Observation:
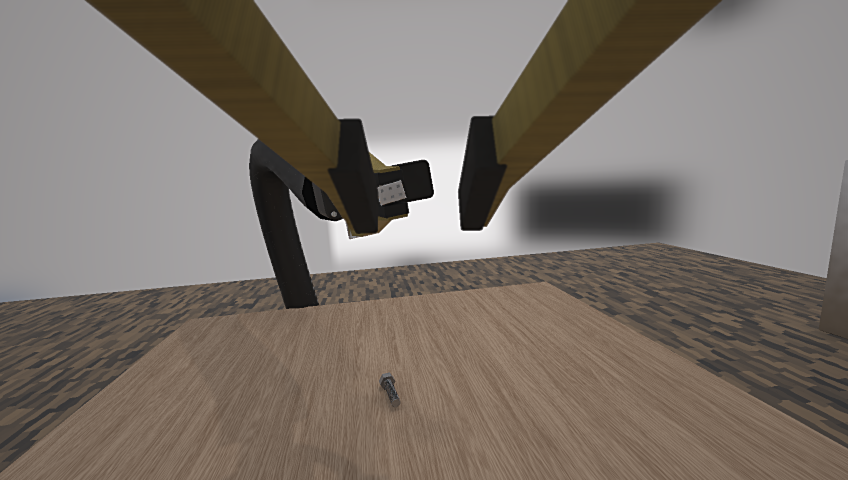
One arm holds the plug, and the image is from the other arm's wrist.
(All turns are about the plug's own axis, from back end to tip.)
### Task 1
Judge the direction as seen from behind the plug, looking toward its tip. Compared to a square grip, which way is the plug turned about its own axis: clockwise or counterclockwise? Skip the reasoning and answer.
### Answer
clockwise
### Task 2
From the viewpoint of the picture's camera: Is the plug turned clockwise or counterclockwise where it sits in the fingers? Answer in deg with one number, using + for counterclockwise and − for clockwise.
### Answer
7.0
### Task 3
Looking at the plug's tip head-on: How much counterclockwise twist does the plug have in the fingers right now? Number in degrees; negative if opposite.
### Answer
7.0
